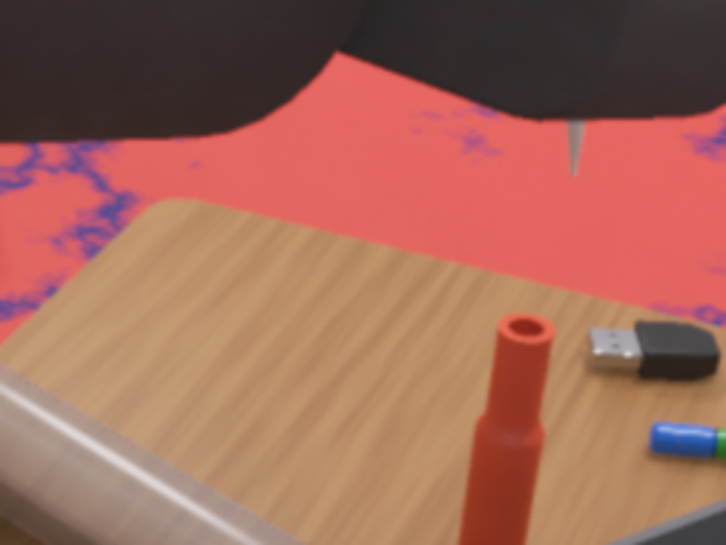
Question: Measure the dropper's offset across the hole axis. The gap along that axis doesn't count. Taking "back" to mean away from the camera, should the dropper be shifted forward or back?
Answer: back

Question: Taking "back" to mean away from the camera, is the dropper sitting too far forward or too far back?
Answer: too far forward

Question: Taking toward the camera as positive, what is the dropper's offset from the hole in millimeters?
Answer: 7 mm

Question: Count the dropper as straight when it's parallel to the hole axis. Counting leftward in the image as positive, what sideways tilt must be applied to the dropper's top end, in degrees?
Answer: -6°

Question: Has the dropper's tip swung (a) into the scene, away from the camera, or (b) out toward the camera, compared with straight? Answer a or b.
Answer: a

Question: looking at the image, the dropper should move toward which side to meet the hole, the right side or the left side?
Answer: the left side
